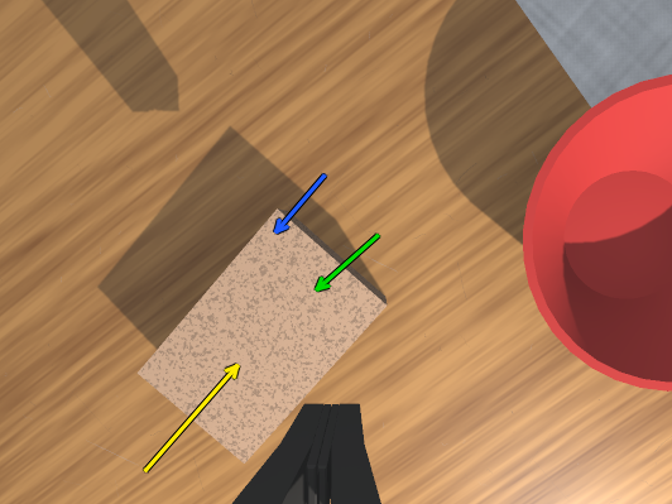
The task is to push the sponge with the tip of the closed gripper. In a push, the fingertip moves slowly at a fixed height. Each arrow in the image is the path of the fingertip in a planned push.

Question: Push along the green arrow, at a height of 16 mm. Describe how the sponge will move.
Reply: It slides along with almost no turn.
